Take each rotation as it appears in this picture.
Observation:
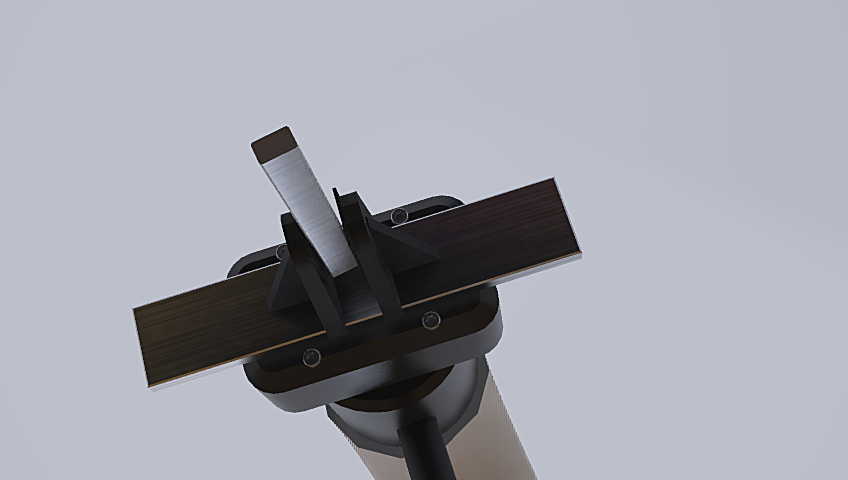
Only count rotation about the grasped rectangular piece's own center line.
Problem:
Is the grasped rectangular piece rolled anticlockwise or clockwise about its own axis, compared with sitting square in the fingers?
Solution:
Anticlockwise
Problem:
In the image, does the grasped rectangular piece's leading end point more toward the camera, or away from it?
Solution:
Toward
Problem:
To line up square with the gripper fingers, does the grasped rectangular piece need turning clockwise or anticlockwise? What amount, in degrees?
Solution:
10 degrees clockwise
